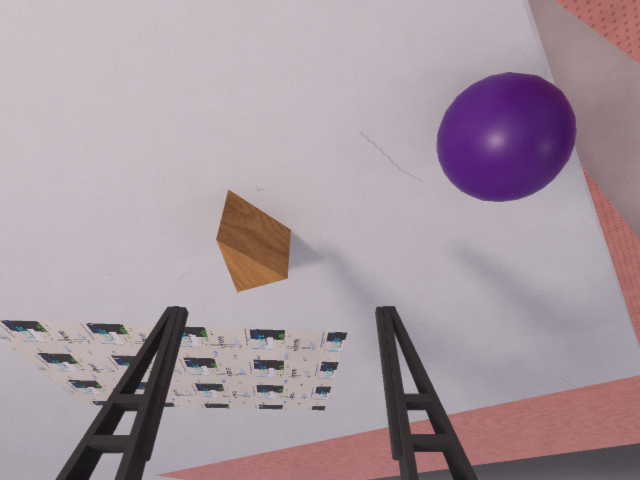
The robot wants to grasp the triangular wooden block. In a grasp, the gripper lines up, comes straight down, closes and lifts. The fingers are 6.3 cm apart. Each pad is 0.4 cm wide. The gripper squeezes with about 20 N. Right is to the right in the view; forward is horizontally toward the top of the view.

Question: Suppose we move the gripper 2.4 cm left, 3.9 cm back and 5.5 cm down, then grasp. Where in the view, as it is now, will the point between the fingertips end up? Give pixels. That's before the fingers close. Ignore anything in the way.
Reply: (246, 255)

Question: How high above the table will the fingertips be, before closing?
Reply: 2.9 cm

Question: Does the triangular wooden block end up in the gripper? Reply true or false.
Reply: true
